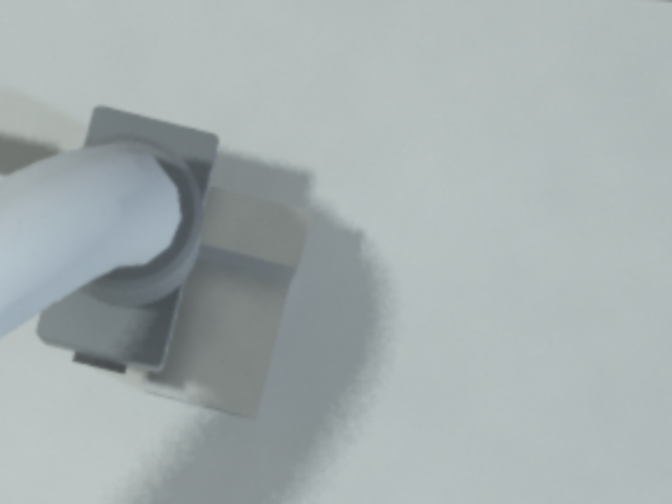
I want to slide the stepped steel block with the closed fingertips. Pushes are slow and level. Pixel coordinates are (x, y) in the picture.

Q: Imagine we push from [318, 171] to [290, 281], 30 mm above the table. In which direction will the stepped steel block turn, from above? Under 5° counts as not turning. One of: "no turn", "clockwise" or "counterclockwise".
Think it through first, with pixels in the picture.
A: In the picture, it goes mostly down.
The center of mass is at [232, 275].
The push's line passes right of the center of mass.
Pushing down, right of the center of mass, turns it clockwise.
Answer: clockwise
